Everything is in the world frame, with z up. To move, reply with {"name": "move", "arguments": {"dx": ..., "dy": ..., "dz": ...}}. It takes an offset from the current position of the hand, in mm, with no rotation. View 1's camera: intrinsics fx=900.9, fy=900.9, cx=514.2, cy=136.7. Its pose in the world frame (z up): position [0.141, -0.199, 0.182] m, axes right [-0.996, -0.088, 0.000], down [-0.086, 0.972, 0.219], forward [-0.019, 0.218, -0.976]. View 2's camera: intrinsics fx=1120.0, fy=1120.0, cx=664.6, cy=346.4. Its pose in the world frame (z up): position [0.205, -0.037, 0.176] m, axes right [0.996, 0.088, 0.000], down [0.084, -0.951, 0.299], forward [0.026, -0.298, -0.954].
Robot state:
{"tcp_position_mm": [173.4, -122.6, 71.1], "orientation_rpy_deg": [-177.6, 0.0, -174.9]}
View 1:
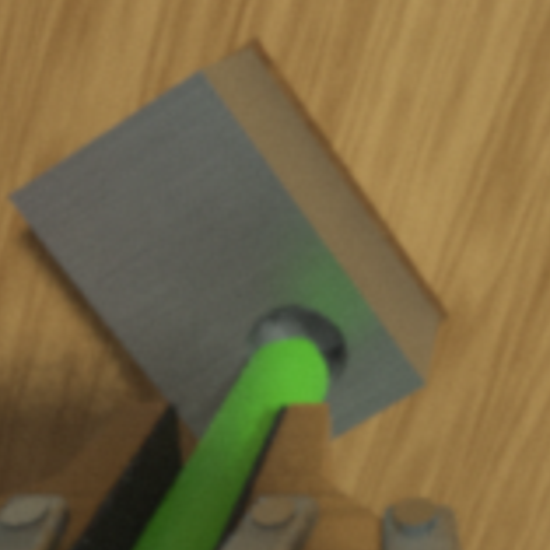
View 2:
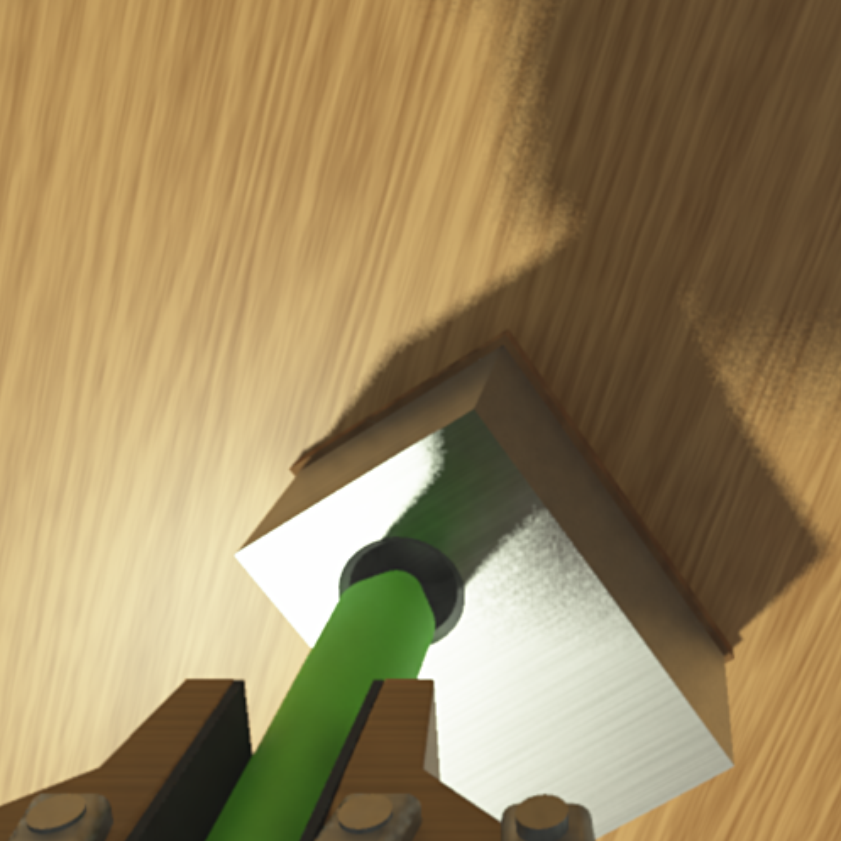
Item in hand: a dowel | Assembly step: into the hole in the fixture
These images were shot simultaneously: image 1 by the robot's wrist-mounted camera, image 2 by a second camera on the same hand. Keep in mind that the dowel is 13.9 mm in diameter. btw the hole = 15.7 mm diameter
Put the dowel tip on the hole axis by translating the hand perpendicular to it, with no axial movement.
{"name": "move", "arguments": {"dx": 0.5, "dy": -0.4, "dz": 0.0}}
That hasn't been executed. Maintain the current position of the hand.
{"name": "move", "arguments": {"dx": 0.0, "dy": 0.0, "dz": 0.0}}
